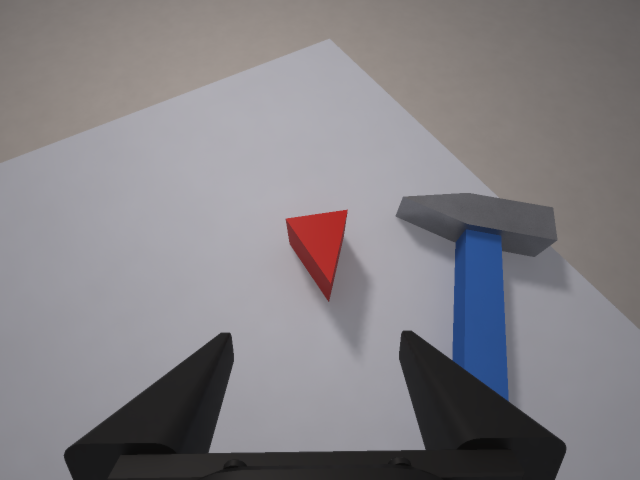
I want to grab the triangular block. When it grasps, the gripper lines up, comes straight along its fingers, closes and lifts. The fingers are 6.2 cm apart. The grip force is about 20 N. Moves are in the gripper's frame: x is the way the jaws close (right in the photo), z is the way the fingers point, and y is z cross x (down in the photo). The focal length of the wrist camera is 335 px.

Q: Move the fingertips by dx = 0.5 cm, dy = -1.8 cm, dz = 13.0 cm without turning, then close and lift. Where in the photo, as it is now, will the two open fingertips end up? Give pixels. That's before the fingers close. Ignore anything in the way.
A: (278, 203) and (365, 202)

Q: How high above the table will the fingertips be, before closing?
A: 2.1 cm

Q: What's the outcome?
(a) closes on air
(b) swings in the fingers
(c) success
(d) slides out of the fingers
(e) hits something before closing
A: c
